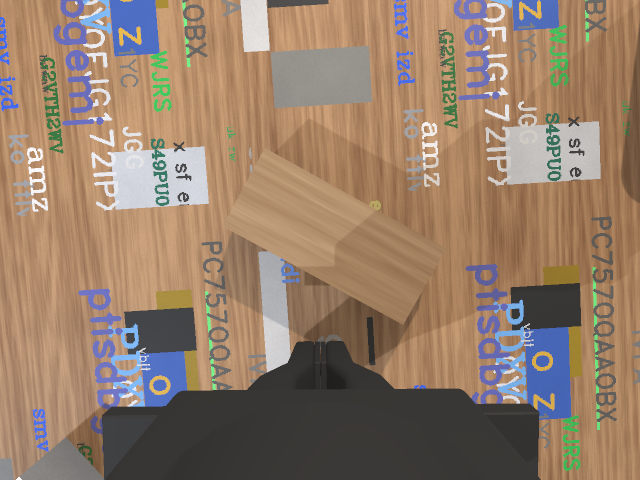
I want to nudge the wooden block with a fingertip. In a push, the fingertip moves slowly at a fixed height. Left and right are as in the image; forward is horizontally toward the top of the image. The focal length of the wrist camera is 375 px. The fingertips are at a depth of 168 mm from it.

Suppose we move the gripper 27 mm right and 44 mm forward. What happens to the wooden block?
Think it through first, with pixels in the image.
The push goes from (320, 363) to (381, 265).
In the image, it goes mostly up.
The center of mass is at (333, 236).
The push's line passes right of the center of mass.
Pushing up, right of the center of mass, turns it counterclockwise.
Answer: It slides, and turns counterclockwise by about 35° (seen from above).

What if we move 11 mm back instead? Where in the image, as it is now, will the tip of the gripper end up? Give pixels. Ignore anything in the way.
(320, 387)

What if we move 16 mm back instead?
(320, 397)
